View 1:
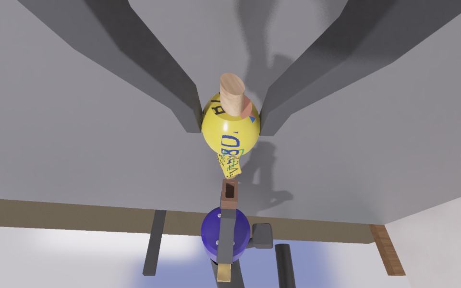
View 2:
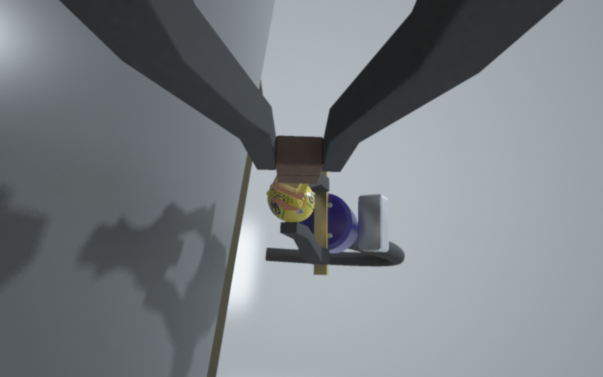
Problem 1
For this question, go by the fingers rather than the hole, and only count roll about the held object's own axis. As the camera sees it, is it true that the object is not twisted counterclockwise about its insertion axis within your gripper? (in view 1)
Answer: No

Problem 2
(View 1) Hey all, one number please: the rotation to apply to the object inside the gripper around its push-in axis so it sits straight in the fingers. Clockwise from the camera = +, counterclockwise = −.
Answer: 23°

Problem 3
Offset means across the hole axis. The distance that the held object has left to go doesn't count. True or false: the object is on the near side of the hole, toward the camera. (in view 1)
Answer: False

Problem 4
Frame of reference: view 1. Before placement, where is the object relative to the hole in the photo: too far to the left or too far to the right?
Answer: It's too far to the left.

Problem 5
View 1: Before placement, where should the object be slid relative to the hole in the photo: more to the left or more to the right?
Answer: It should be slid more to the right.

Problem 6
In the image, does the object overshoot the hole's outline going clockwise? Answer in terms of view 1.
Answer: No.
